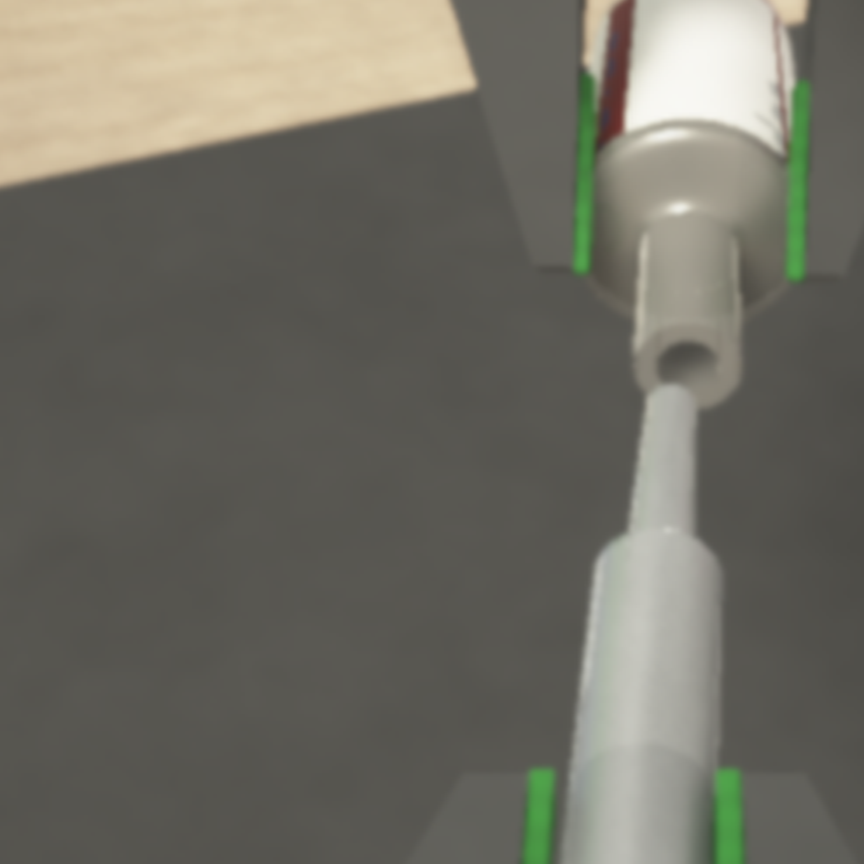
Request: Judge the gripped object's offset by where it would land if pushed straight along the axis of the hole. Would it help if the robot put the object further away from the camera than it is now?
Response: Yes
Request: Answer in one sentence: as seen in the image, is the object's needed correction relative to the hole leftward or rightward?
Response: Its needed correction is rightward.
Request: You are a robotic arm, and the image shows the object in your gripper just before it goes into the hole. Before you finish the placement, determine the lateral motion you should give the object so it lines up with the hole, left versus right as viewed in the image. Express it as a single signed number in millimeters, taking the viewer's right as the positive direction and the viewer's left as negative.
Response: +1.6 mm
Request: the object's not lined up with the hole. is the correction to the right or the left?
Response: to the right
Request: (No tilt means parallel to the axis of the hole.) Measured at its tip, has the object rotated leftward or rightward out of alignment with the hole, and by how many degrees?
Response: Rightward, 2°
